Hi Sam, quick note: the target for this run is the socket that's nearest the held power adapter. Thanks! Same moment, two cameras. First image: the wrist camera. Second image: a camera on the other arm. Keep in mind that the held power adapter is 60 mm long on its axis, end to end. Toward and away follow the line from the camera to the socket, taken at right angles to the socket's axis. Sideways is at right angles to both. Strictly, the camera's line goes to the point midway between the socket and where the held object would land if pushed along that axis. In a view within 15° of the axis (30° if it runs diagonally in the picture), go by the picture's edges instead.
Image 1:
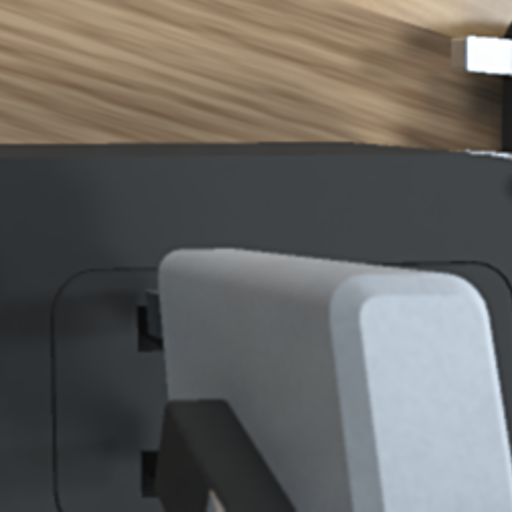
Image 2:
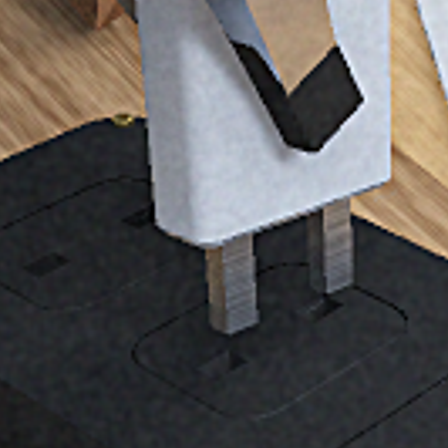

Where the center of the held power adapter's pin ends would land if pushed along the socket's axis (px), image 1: (153, 378)
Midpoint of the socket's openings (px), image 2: (272, 336)
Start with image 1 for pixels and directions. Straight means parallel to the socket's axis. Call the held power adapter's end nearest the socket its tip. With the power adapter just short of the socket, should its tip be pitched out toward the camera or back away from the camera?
Out toward the camera
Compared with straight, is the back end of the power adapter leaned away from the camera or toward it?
Toward the camera
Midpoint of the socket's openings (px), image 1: (153, 400)
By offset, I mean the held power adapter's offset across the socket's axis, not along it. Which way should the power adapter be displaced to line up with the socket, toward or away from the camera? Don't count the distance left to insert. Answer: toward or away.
away
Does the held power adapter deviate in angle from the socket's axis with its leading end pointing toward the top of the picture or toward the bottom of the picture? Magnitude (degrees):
Down, 3°
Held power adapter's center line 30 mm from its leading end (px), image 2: (275, 134)
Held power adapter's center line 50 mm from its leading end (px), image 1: (374, 503)
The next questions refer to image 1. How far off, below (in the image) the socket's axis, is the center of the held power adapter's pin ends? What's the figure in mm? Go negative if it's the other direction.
-3
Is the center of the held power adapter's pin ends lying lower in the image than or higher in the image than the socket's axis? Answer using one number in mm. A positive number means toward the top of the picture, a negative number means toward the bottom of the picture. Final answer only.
+3
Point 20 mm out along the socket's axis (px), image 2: (261, 233)
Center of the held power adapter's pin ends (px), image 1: (165, 387)
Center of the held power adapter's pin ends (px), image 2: (284, 307)
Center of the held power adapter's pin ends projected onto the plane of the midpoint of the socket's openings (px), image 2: (286, 327)
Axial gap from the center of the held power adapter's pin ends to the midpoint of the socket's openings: 4 mm
